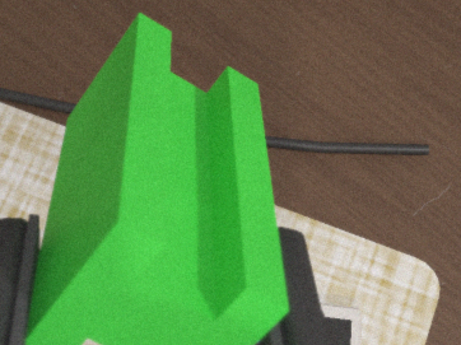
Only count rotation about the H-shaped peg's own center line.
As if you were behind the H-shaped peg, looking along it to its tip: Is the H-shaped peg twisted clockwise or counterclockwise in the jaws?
clockwise

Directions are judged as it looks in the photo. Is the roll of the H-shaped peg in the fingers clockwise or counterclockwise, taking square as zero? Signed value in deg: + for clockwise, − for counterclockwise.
30

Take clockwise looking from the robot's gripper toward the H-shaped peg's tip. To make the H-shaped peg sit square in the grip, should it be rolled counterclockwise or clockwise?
counterclockwise

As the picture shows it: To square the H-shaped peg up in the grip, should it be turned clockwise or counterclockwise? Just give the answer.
counterclockwise
